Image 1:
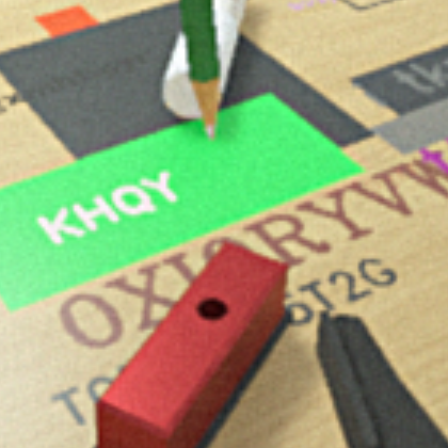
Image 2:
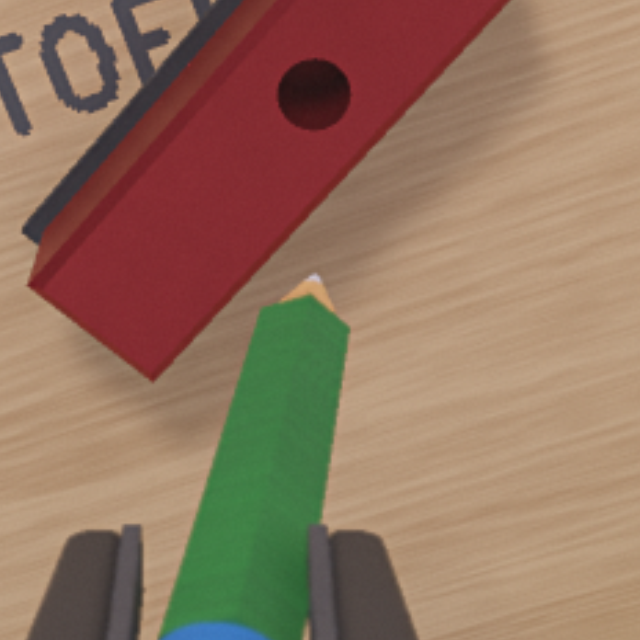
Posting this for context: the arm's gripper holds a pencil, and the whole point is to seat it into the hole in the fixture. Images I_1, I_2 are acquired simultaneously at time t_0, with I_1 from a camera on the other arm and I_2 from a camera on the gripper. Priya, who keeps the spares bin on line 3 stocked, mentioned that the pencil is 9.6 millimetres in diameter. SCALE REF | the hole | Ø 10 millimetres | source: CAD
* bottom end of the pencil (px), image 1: [211, 138]
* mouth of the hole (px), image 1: [212, 309]
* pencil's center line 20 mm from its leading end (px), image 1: [204, 70]
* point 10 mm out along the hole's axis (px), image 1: [213, 285]
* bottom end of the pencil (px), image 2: [314, 279]
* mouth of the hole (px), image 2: [314, 94]
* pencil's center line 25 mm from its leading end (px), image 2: [295, 364]
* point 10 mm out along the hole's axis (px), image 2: [316, 116]
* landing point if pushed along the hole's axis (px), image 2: [297, 101]
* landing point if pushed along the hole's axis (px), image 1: [205, 312]

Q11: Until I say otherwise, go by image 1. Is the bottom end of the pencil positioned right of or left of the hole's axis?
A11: left

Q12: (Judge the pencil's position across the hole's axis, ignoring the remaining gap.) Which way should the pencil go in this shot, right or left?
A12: It should go right.

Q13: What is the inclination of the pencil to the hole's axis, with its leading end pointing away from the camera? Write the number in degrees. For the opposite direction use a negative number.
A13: -3

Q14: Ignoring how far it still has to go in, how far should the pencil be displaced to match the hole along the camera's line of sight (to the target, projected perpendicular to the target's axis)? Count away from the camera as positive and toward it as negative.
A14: +1 mm

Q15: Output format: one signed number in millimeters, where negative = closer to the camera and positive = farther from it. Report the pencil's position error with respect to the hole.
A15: -1

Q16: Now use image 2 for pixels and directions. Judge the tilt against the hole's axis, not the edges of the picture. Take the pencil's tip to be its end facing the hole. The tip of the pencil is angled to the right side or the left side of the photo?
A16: It is angled to the right side.
